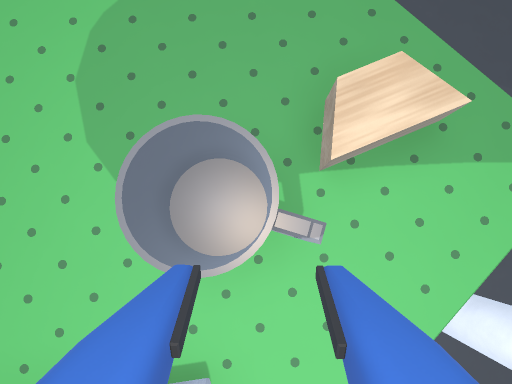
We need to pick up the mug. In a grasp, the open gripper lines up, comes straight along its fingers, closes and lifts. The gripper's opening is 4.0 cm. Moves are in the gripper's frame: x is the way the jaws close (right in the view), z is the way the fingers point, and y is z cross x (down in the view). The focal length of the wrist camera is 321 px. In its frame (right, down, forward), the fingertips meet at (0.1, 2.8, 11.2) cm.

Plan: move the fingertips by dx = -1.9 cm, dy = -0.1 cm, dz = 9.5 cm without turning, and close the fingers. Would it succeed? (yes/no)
no

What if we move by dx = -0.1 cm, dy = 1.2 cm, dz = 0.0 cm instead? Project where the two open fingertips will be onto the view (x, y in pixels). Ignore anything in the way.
(199, 297) and (309, 298)

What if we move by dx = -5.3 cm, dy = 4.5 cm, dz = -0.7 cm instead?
(68, 377) and (171, 377)
